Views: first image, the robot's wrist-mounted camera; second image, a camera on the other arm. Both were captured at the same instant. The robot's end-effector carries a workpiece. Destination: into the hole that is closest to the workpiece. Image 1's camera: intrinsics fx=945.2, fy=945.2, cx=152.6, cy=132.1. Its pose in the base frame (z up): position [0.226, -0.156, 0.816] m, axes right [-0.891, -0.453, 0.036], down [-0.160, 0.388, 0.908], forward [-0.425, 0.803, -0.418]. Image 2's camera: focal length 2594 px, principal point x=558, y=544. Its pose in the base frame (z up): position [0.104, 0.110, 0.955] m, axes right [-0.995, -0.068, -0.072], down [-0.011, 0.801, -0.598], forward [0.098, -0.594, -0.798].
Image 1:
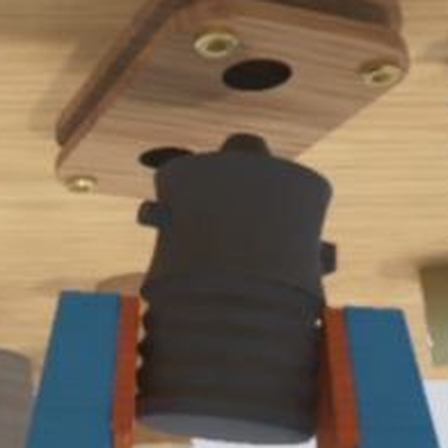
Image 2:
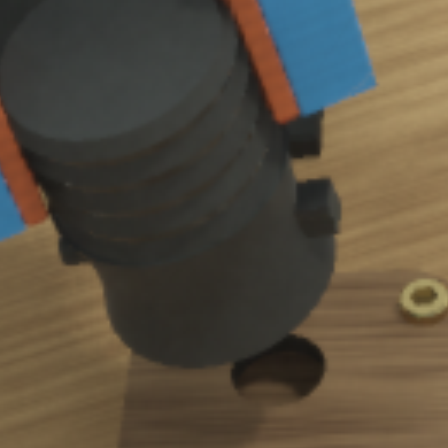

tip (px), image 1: x=245, y=141
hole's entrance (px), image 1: x=256, y=75
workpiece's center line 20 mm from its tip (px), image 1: x=234, y=285
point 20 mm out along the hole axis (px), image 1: x=269, y=211
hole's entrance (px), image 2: x=278, y=369
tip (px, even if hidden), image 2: x=241, y=313
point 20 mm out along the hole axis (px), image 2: x=245, y=234
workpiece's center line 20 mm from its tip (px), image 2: x=175, y=182
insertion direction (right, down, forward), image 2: [0.07, 0.60, 0.80]
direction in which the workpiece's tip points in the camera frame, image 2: [0.21, 0.54, 0.82]
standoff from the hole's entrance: 9.8 mm
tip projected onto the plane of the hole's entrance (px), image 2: x=257, y=377
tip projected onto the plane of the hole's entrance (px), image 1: x=240, y=76
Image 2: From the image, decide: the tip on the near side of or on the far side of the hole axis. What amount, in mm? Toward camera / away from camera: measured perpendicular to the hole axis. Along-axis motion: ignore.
0.4 mm to the near side
